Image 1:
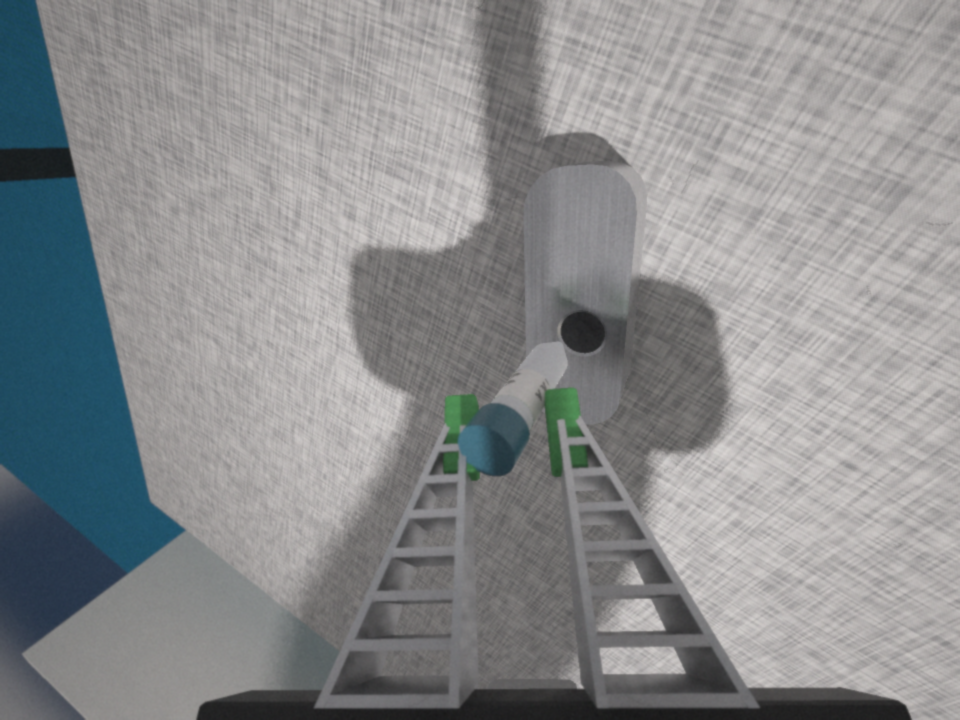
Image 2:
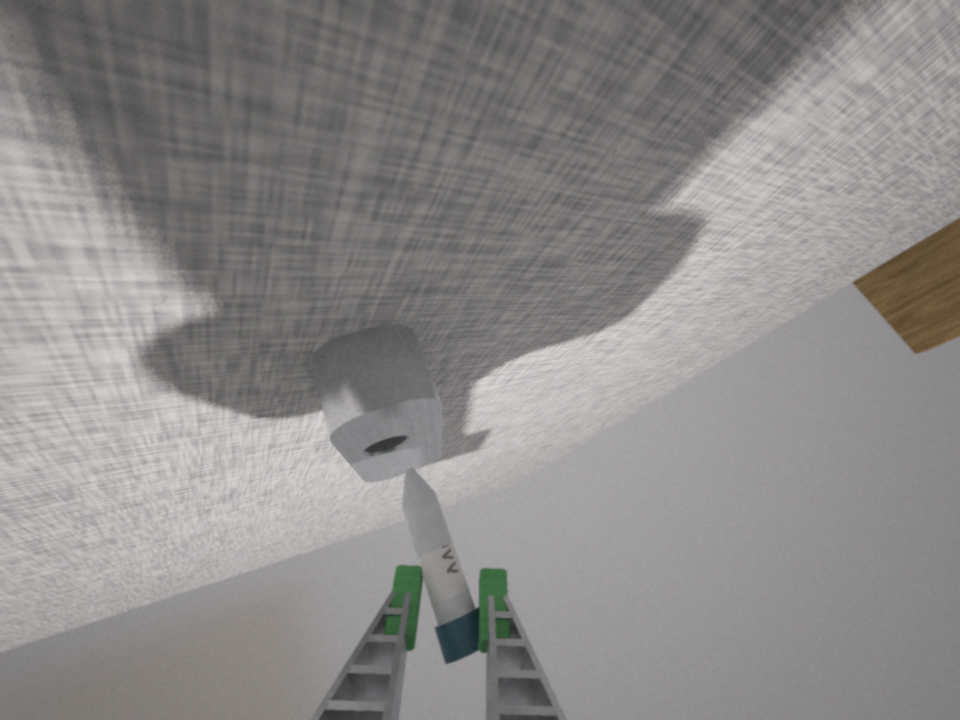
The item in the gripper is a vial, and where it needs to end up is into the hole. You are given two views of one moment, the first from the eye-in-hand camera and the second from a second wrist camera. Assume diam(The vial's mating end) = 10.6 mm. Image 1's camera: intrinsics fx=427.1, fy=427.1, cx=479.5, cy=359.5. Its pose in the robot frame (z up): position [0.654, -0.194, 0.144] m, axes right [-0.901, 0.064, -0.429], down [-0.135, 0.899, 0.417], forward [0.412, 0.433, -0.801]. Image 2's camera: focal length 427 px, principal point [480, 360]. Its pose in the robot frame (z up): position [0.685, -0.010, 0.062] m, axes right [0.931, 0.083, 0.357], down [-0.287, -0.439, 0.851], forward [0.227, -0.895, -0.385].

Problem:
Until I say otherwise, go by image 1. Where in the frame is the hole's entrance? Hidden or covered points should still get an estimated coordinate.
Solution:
[581, 333]
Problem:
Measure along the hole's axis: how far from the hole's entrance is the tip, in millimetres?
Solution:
10 mm
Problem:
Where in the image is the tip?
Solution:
[558, 345]
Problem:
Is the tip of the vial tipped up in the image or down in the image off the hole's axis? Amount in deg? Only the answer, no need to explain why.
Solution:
2° up
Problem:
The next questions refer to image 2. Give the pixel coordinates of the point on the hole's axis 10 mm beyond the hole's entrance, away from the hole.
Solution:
[396, 476]
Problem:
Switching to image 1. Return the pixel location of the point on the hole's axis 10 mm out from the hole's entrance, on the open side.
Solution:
[573, 346]
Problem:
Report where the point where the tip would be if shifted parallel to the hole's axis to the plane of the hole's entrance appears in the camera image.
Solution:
[567, 333]
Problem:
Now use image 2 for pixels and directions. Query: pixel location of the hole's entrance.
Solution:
[387, 446]
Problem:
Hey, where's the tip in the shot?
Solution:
[409, 469]
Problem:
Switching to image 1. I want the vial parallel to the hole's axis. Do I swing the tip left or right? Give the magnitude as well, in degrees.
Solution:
1° left
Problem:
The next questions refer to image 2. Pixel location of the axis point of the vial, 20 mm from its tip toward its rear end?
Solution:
[430, 535]
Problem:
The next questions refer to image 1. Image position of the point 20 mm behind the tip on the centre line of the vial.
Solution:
[535, 379]
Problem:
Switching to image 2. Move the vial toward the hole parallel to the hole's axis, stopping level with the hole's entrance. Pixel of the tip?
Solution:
[400, 441]
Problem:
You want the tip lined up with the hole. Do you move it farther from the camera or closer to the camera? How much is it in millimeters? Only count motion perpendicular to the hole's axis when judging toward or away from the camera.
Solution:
1 mm farther
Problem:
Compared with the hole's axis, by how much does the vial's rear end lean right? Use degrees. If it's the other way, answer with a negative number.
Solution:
1
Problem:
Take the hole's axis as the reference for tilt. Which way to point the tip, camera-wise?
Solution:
Toward the camera.
